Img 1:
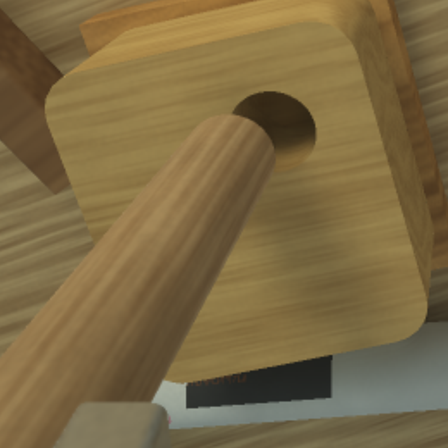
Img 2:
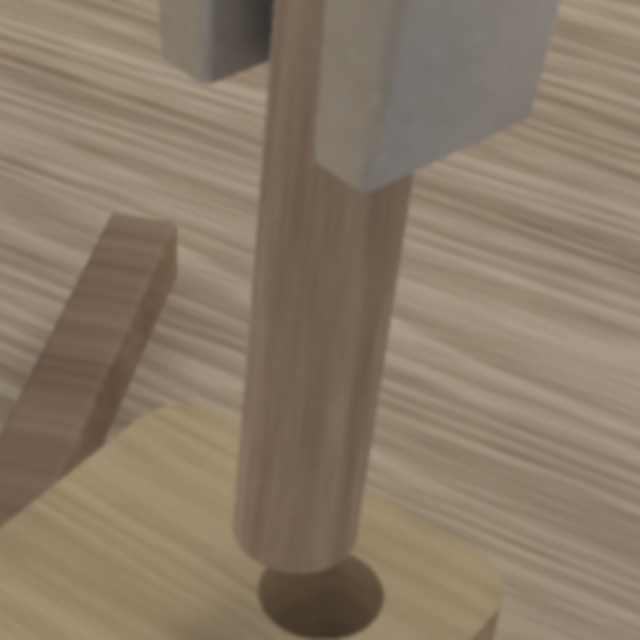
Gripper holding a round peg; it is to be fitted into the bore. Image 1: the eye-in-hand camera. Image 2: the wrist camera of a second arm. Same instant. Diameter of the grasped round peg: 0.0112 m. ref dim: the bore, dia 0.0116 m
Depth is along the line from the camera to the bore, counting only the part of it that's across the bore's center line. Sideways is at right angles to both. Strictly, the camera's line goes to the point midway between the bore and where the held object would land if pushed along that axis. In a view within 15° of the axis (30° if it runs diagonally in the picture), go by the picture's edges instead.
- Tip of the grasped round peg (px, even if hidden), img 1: (232, 153)
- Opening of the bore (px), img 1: (272, 132)
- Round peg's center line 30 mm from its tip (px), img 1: (112, 330)
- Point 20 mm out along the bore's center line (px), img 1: (218, 227)
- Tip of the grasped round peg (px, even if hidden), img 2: (293, 535)
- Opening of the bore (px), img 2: (320, 592)
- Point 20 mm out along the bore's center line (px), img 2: (337, 426)
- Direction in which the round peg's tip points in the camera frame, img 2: [-0.04, 0.69, 0.72]
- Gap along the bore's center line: 5 mm
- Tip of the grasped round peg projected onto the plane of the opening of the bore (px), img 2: (291, 571)
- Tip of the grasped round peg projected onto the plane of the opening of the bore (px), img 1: (244, 135)
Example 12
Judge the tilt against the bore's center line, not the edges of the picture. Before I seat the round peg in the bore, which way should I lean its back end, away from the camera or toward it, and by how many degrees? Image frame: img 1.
Away from the camera, by 2 degrees.
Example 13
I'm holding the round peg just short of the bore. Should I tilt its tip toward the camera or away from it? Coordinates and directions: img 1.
Toward the camera.
